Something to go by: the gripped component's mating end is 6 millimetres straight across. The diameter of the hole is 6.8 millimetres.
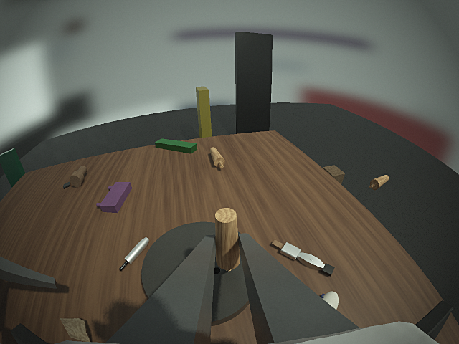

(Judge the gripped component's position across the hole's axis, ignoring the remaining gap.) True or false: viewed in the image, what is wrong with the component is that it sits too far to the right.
True
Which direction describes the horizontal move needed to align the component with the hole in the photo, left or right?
Left
